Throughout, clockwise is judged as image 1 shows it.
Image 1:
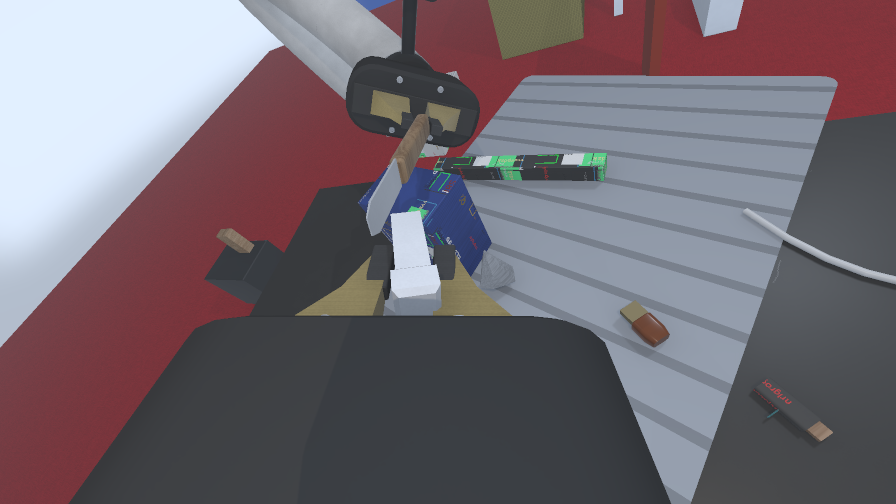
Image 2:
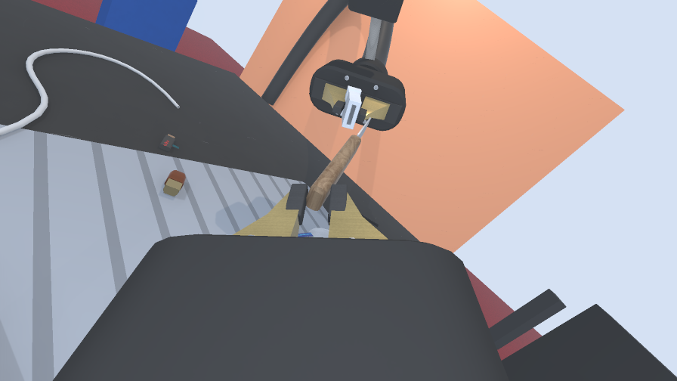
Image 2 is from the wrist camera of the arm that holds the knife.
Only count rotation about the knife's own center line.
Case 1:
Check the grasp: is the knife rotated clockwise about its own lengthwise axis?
no
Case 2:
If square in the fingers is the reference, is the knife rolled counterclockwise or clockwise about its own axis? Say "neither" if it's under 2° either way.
counterclockwise
